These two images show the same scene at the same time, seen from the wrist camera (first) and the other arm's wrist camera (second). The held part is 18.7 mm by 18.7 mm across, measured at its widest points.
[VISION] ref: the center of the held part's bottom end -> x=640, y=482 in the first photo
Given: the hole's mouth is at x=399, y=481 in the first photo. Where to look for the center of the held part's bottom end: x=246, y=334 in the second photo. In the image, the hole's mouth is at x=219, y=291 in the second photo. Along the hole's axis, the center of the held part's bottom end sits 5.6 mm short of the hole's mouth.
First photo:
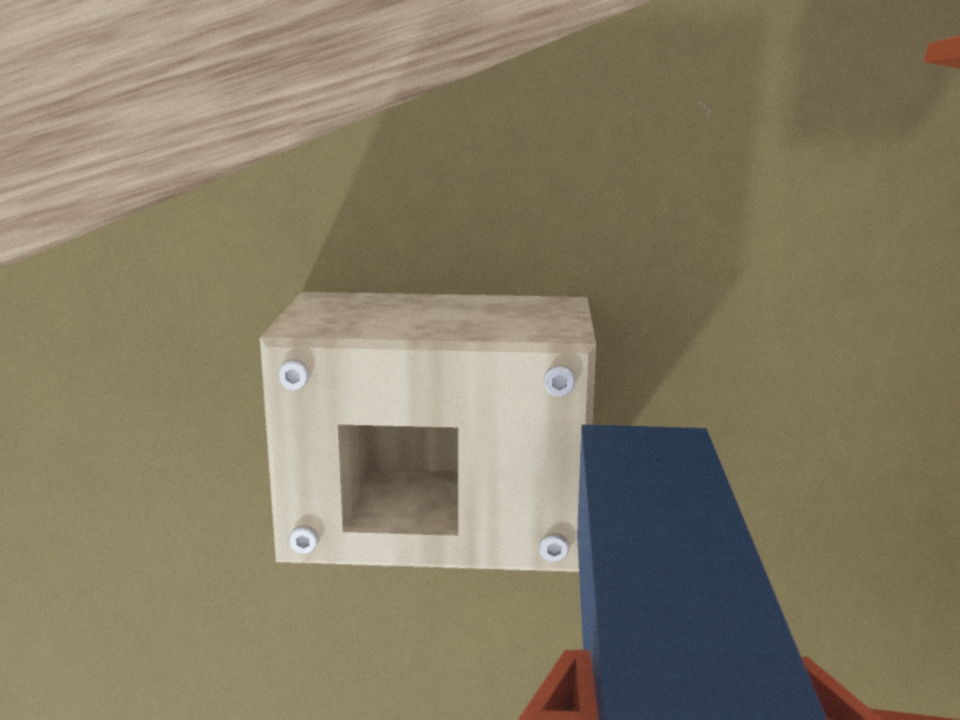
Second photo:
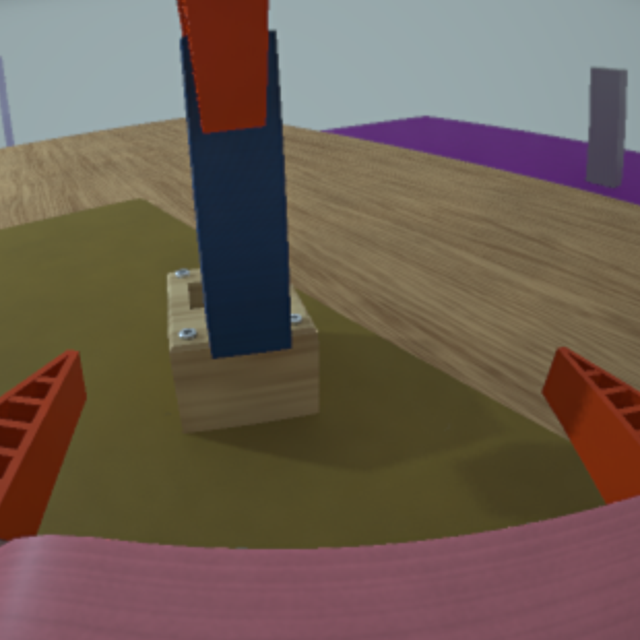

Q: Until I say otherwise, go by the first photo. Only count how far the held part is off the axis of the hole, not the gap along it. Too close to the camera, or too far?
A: Too close.

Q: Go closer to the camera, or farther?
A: Farther.
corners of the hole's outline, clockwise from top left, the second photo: x=187, y=283, x=245, y=275, x=254, y=301, x=190, y=309
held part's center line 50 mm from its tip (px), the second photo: x=231, y=130

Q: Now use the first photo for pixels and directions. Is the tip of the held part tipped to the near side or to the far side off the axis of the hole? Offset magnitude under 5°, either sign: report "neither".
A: neither

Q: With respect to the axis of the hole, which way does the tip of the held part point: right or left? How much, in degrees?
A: right, 1°

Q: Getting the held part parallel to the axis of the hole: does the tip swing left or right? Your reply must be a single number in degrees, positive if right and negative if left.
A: -1
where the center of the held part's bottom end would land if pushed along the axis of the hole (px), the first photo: x=636, y=467
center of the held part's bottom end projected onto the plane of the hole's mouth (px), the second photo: x=248, y=353
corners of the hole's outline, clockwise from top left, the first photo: x=337, y=424, x=458, y=427, x=458, y=535, x=342, y=532
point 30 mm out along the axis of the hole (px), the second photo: x=209, y=200
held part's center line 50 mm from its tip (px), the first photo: x=681, y=685
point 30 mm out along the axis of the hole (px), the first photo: x=368, y=579
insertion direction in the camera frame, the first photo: [0.06, -0.32, 0.95]
